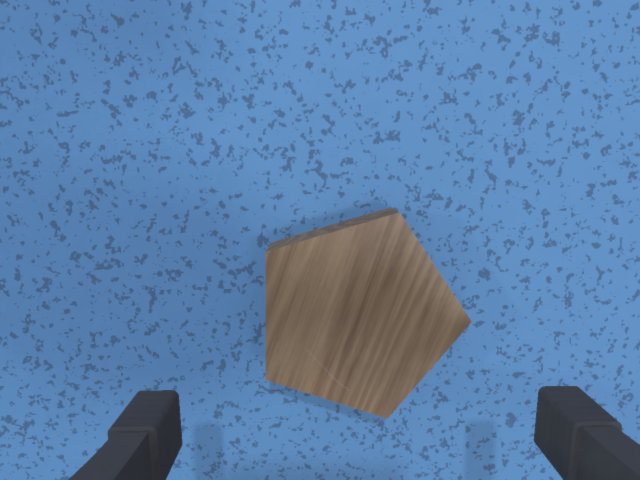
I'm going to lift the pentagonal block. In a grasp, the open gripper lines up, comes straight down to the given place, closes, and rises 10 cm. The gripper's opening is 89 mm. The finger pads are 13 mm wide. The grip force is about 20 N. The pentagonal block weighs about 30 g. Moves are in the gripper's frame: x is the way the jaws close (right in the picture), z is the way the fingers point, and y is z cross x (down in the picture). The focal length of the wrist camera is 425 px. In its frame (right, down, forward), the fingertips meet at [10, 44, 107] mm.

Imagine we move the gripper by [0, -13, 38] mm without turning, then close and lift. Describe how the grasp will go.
It's held firmly, and lifts cleanly.
